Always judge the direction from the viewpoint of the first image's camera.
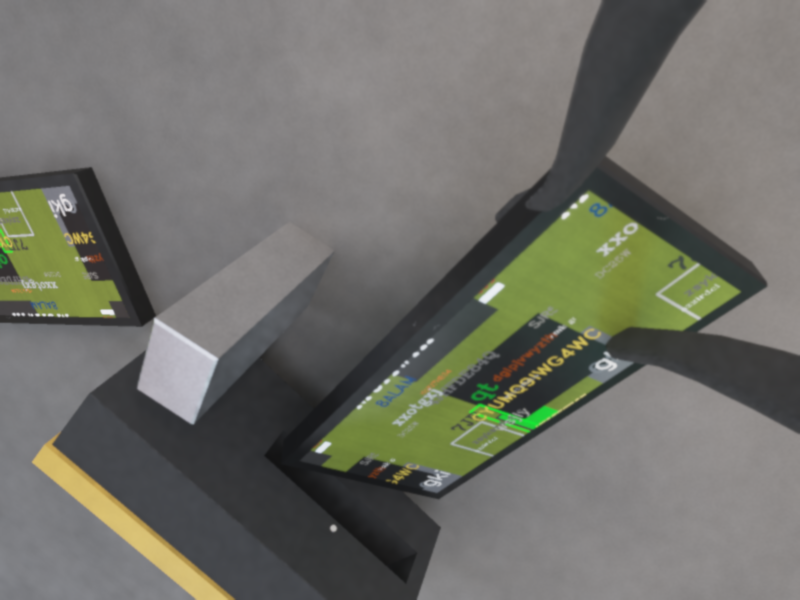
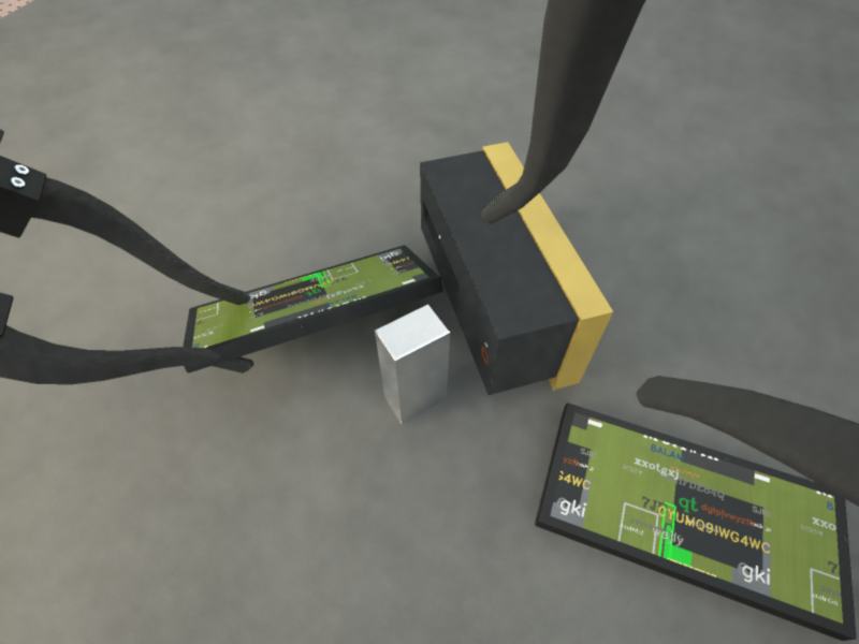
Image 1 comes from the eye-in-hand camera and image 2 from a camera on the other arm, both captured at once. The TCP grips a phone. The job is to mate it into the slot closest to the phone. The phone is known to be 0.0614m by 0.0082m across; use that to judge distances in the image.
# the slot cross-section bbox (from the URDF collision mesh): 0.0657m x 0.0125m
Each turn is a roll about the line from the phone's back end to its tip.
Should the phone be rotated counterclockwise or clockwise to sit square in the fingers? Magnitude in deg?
28.2 degrees clockwise
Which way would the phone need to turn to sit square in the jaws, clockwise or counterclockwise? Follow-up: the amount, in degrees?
28.2 degrees clockwise
